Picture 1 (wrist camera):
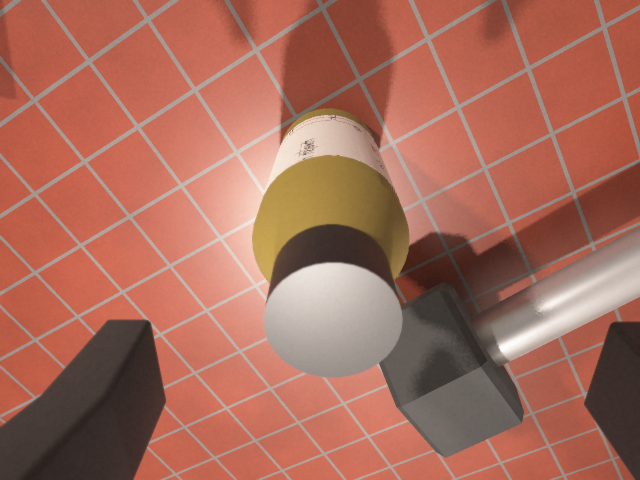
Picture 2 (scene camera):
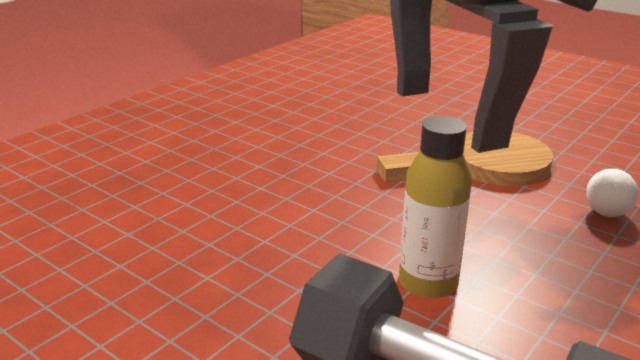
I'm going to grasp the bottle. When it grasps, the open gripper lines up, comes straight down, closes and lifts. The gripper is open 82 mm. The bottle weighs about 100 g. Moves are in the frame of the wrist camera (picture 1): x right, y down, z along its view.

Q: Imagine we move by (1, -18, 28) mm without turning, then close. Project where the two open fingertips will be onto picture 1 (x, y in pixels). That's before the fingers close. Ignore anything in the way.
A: (201, 262) and (532, 263)

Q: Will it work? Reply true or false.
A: true
